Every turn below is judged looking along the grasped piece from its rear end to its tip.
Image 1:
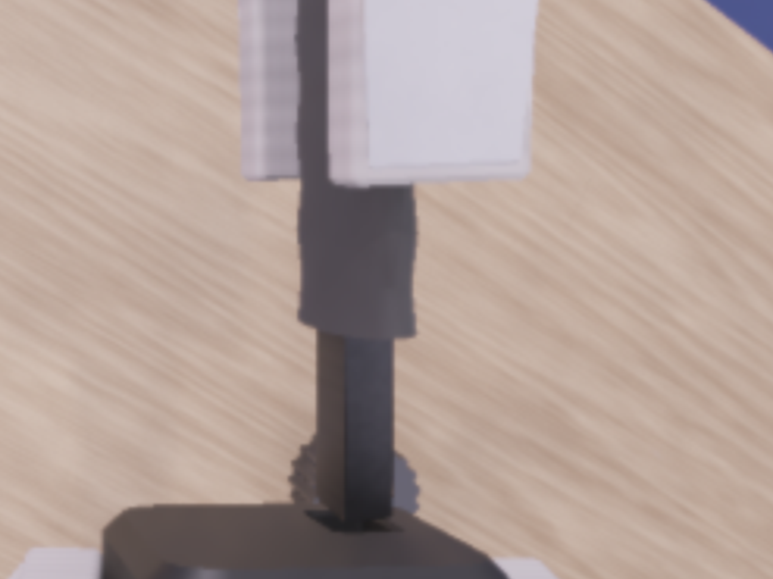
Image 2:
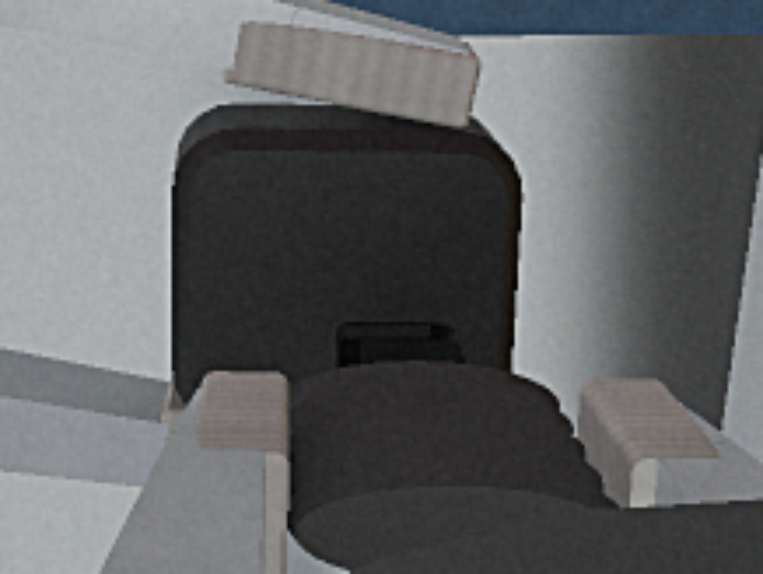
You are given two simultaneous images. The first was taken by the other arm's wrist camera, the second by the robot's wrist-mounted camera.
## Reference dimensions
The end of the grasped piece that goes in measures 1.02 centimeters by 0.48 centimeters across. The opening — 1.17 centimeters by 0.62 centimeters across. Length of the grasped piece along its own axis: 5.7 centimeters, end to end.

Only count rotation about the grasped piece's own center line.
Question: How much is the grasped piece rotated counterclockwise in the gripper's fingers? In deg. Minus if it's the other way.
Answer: 0
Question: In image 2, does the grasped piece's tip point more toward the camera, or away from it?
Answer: Away
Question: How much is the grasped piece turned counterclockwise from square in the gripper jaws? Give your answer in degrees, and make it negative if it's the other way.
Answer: 0
